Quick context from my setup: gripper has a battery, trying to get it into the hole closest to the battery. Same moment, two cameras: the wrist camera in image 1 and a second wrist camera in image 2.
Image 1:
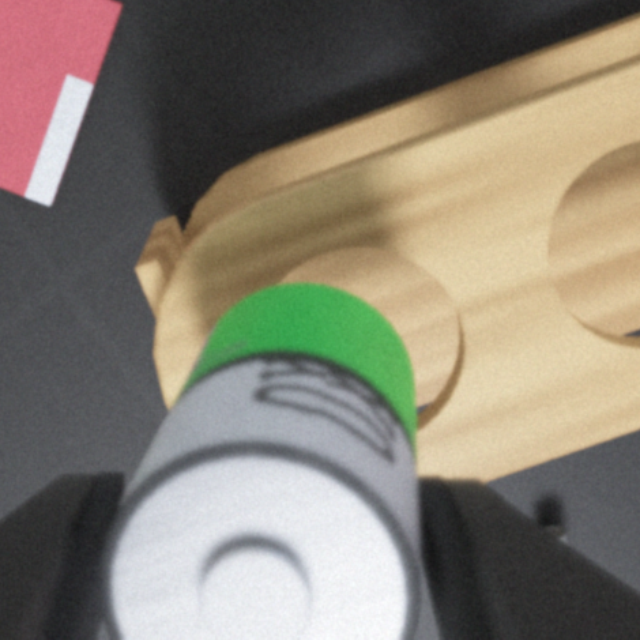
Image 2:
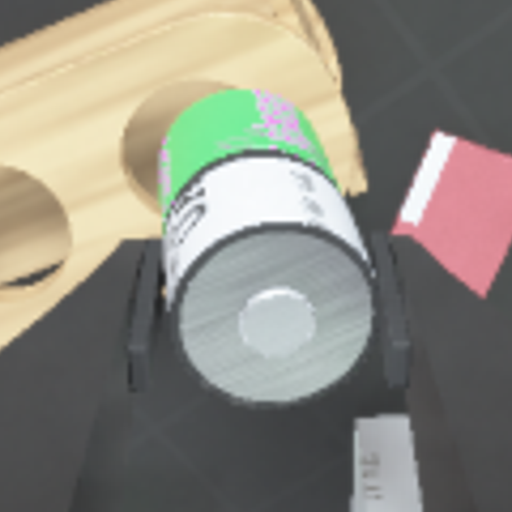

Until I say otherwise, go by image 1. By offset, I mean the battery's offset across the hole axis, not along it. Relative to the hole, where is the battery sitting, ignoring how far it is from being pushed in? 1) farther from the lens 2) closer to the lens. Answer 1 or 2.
1

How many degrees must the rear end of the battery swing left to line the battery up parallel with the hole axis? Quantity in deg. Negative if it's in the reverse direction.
-6

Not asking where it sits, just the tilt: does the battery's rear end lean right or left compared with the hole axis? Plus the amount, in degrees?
left, 6°

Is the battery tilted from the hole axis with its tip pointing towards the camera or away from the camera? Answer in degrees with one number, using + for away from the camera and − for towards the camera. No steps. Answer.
1
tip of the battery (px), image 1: (304, 388)
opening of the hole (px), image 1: (358, 350)
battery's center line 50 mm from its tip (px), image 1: (256, 595)
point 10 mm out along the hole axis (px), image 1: (364, 376)
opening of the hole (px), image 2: (200, 155)
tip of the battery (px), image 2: (241, 166)
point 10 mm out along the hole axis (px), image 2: (197, 178)
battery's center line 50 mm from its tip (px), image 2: (277, 320)
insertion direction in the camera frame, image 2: [0.00, -0.41, 0.91]
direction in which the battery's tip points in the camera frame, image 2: [-0.10, -0.41, 0.91]
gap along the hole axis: 0.0094 m
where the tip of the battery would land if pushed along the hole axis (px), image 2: (241, 144)
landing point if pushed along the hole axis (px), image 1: (303, 363)
